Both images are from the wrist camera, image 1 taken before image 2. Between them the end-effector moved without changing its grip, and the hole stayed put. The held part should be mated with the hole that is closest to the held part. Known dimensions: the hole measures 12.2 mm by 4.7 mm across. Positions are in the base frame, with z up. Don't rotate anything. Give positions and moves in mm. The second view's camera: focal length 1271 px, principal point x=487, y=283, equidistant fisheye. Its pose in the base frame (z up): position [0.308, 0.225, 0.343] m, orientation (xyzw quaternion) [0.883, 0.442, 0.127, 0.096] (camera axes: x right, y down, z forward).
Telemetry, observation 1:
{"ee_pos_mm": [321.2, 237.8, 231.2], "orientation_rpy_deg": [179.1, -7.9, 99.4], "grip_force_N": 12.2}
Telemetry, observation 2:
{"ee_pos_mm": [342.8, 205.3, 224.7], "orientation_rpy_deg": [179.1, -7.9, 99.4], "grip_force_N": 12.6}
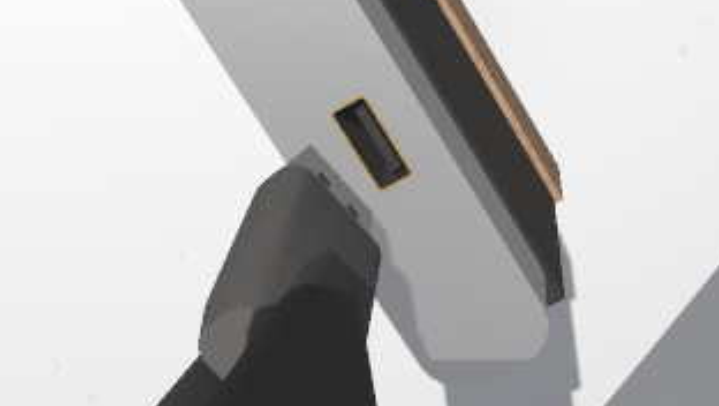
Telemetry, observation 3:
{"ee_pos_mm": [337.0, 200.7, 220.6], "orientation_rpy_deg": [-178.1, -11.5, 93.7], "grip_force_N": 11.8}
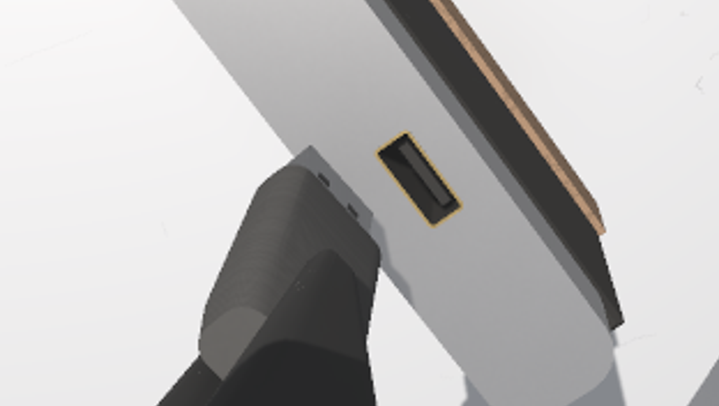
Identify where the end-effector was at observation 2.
[342.8, 205.3, 224.7]
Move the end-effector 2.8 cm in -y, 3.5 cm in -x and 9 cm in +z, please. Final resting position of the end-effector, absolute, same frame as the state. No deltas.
[302.0, 172.7, 310.6]
